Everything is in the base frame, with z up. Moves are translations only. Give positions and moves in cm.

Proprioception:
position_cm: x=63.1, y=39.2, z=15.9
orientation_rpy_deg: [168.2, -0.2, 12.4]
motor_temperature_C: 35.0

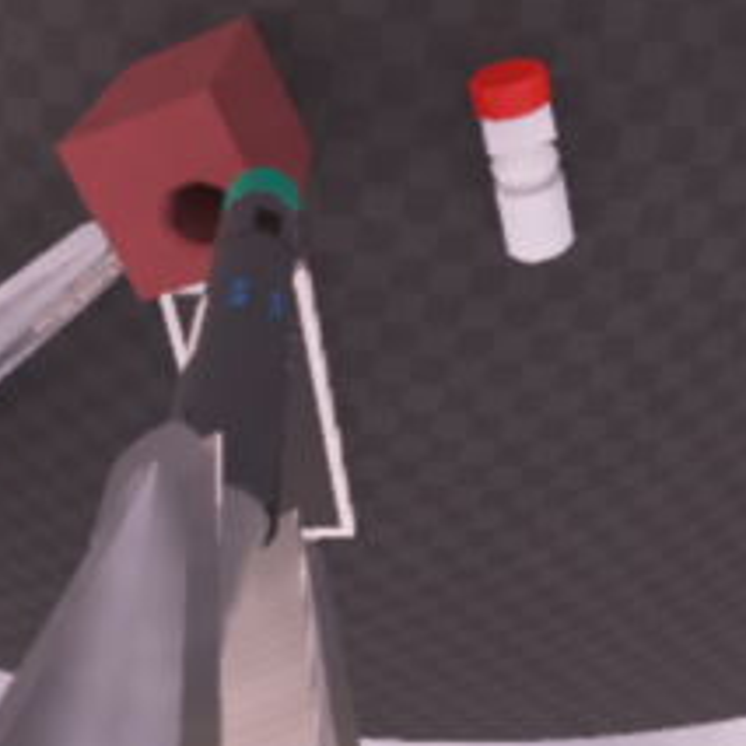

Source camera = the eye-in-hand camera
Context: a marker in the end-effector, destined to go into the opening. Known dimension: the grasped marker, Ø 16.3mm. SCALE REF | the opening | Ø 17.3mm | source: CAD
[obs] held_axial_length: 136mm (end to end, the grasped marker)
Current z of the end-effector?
15.9
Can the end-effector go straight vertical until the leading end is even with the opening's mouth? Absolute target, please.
x=63.1, y=39.2, z=15.8
